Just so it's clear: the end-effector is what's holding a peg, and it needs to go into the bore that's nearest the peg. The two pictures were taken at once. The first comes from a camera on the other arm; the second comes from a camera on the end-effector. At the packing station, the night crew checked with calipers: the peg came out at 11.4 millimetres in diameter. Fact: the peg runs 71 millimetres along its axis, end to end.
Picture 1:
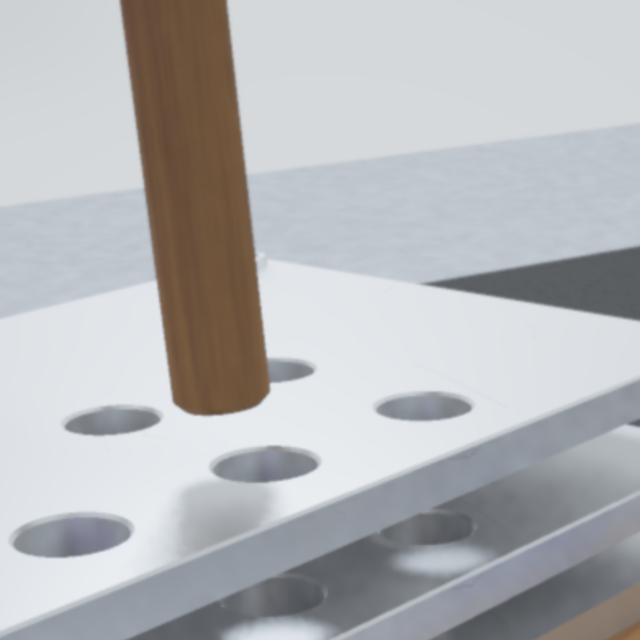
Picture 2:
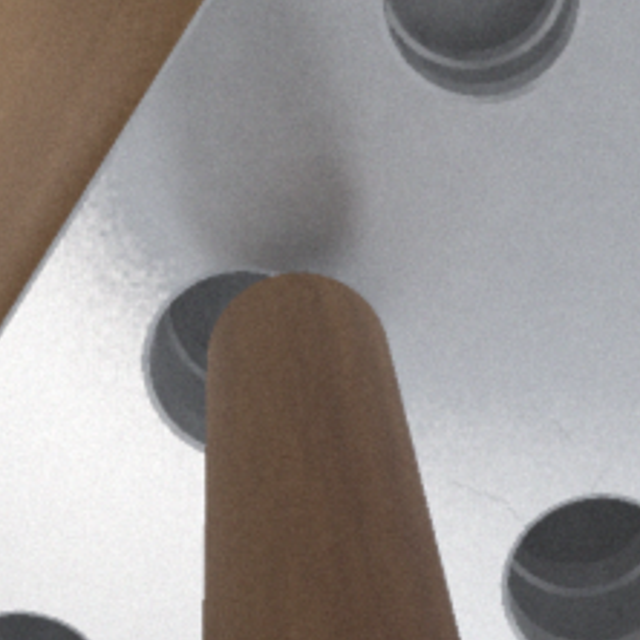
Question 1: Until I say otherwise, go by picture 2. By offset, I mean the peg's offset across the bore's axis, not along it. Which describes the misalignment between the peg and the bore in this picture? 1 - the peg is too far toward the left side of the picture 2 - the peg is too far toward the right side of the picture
2
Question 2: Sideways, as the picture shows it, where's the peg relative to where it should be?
Too far right
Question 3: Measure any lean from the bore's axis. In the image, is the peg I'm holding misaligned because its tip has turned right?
No
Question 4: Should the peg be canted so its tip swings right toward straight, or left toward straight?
Right
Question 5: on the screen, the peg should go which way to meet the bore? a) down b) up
a
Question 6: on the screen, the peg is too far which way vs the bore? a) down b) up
b
